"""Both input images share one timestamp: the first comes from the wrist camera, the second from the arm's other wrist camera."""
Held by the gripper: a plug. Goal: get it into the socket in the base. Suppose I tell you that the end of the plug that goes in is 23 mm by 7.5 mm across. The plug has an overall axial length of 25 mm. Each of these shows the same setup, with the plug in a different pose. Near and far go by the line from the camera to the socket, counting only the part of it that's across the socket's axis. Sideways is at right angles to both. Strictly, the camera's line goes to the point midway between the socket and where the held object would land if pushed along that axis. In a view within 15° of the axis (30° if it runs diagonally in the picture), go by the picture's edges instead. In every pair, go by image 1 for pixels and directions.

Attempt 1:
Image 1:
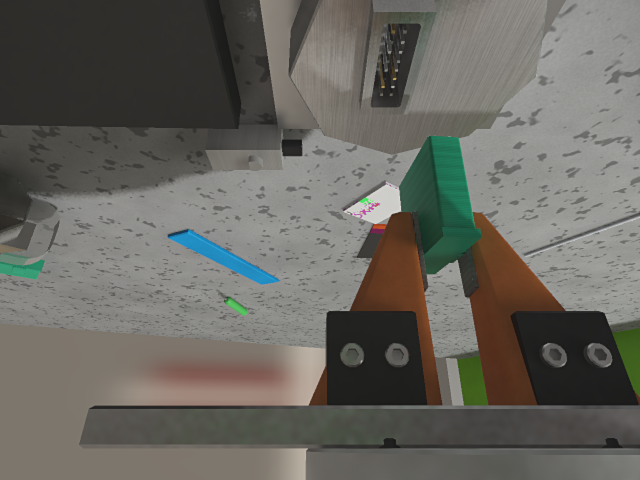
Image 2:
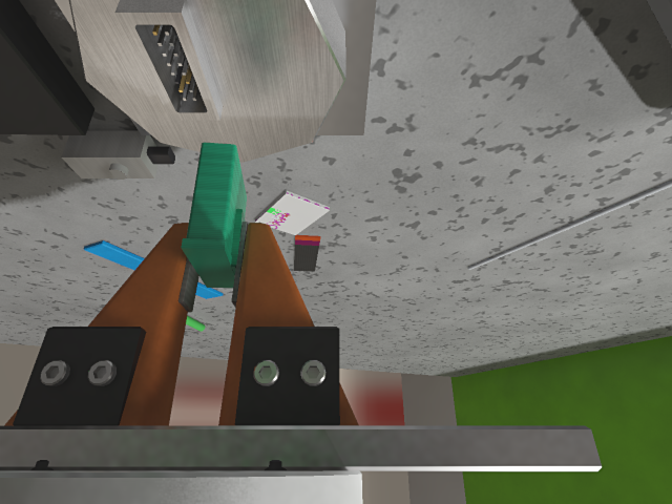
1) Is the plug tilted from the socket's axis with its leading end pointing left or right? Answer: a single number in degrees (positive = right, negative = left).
1
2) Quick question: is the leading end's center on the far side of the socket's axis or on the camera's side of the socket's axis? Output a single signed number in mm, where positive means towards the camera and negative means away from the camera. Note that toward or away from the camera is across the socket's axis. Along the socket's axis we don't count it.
-17
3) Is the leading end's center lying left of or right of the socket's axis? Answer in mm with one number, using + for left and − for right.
-5
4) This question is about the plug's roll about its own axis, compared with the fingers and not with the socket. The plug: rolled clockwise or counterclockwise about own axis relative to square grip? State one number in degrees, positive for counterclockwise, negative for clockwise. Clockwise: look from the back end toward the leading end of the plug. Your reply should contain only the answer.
-6
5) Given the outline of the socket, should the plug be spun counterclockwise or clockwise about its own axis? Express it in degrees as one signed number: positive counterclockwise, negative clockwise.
6

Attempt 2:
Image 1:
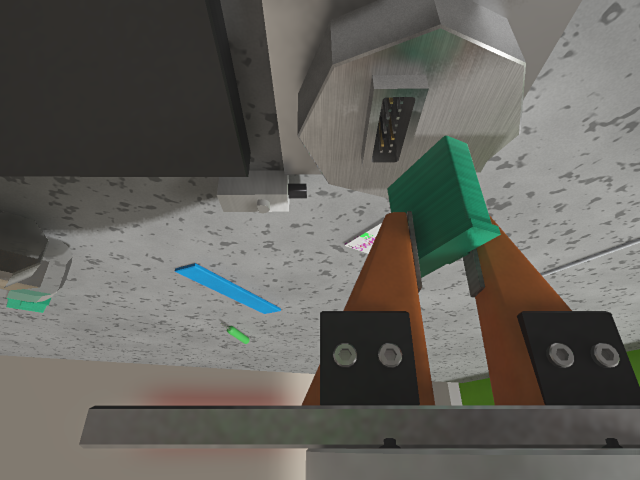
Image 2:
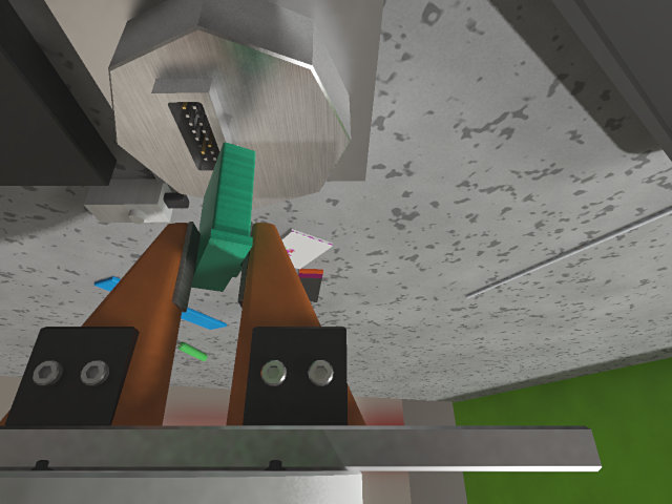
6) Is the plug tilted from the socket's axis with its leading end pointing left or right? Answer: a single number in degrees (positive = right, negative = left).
-1
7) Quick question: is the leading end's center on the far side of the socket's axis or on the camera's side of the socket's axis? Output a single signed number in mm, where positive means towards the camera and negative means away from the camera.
-5
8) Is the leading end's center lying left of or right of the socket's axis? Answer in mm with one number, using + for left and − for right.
-7
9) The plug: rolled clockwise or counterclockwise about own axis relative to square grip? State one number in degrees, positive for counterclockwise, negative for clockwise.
-27
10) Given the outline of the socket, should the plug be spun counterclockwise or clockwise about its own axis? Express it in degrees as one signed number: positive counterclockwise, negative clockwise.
27

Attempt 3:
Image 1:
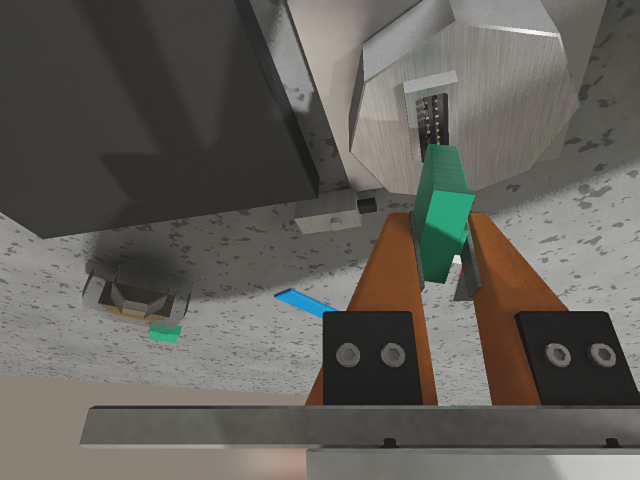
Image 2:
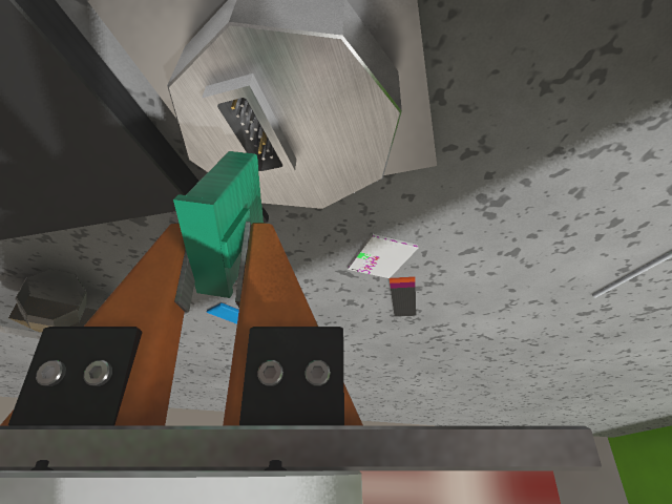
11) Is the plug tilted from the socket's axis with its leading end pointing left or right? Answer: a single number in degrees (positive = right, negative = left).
1
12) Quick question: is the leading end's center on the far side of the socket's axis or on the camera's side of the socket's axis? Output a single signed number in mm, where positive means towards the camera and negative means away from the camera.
-6
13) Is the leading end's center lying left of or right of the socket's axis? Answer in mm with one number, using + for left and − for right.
3
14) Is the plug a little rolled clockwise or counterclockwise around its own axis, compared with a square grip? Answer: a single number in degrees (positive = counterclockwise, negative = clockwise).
-2
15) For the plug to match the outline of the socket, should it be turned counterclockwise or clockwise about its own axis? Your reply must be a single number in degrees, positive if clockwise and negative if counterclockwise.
-17

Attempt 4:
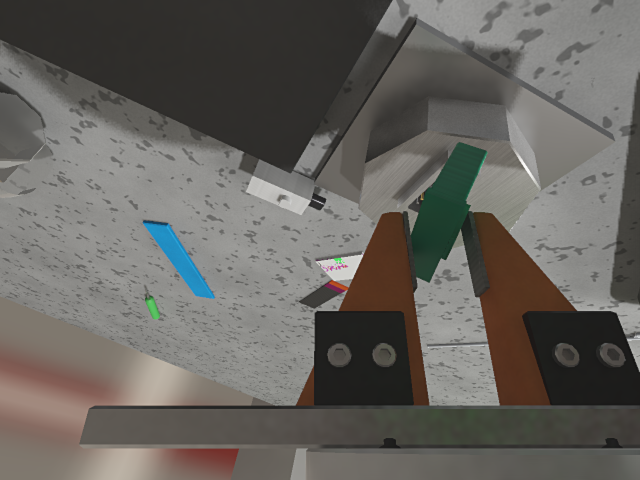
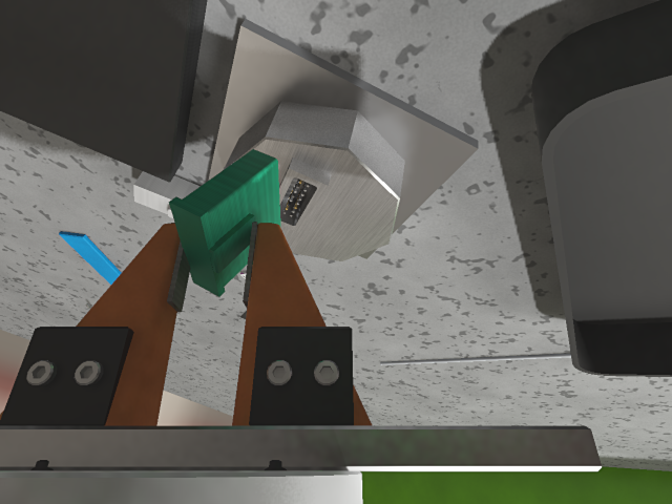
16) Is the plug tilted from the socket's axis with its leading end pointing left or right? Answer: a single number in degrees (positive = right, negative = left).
15
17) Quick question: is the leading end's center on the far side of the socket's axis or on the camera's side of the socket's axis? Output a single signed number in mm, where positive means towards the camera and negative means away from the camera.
23
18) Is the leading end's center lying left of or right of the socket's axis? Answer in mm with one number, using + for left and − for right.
-6
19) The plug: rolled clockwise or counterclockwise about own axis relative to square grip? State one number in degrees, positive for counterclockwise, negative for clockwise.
-5
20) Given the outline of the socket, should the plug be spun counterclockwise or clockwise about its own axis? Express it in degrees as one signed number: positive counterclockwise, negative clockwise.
-23

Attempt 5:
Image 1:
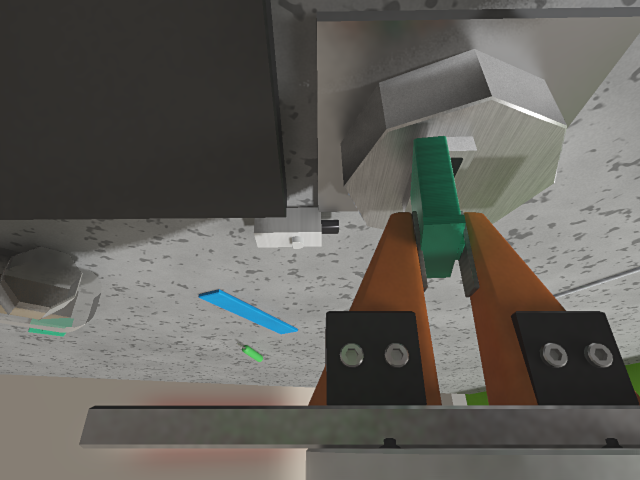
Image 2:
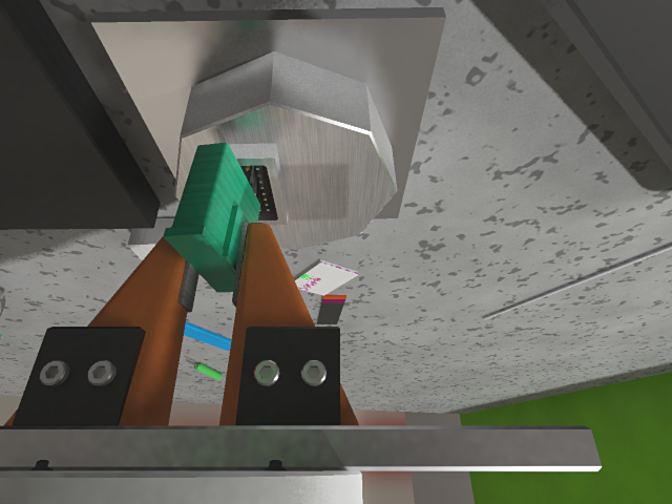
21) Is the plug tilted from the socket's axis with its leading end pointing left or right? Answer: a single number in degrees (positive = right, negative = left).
3
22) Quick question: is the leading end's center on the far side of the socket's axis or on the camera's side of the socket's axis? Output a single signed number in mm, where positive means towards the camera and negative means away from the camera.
10
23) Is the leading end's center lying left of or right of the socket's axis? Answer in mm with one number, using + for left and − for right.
1
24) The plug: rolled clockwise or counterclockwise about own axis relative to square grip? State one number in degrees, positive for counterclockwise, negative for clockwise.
10
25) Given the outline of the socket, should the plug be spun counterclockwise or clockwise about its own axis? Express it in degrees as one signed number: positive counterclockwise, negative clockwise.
-10
